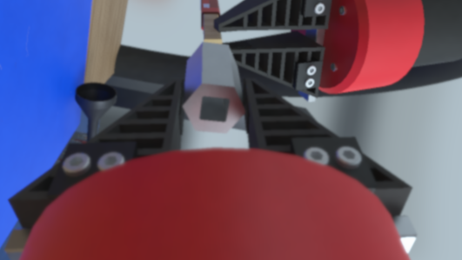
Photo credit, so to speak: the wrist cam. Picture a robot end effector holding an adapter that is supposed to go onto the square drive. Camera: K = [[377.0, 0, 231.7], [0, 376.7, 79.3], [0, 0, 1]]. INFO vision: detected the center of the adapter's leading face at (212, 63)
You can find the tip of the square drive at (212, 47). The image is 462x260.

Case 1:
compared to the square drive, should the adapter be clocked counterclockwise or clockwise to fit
counterclockwise
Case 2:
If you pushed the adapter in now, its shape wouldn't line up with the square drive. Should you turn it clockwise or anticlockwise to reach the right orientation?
Turn it anticlockwise.
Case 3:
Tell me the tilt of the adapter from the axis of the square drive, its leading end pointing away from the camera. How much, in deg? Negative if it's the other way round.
-1.5
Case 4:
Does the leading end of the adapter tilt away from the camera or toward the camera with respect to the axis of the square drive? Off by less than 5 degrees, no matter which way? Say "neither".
neither
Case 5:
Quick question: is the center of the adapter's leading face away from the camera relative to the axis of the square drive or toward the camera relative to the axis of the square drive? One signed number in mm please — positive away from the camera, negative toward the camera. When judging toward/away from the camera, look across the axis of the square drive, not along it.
-3.0
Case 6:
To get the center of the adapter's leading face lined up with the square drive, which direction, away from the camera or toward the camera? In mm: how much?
Away, 3.0 mm
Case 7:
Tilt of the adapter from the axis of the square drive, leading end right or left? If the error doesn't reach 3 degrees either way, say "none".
none
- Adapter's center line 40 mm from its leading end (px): (214, 109)
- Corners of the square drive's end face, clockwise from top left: (203, 39), (222, 39), (221, 56), (203, 56)
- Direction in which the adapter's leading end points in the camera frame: [-0.06, -0.45, 0.89]
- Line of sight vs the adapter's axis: 24.1 degrees
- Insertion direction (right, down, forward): [-0.08, -0.42, 0.90]
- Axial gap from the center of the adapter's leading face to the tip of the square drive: 28.0 mm
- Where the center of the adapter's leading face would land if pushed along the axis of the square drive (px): (211, 42)
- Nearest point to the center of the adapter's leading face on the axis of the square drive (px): (214, 69)
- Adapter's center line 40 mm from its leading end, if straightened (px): (215, 106)
